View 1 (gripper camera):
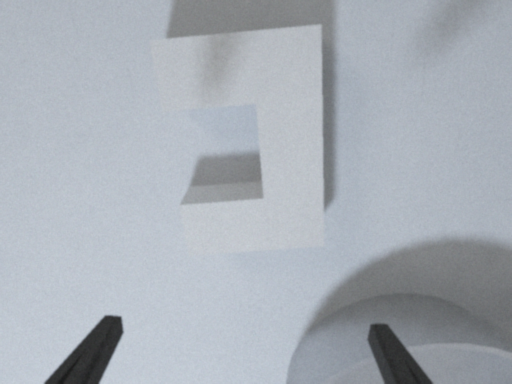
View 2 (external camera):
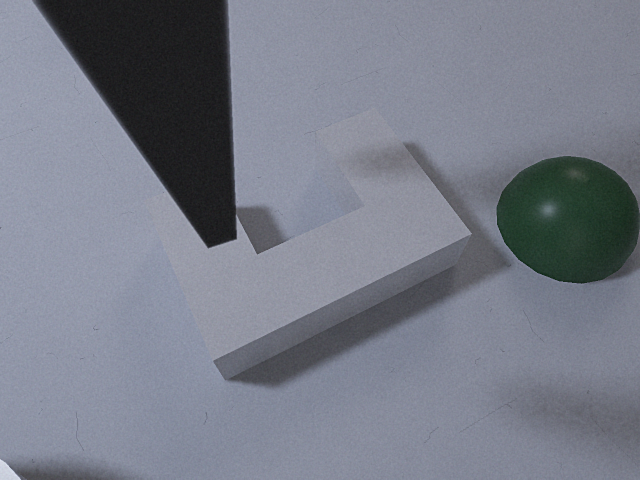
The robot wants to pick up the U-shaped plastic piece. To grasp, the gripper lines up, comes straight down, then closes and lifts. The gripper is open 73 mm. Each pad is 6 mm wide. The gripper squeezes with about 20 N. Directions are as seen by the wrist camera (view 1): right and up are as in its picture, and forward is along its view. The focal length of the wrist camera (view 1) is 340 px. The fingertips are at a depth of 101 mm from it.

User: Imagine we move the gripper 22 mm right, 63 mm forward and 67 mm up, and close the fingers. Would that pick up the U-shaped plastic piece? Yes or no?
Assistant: Yes

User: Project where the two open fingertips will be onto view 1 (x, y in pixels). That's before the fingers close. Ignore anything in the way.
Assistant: [220, 133] and [372, 138]
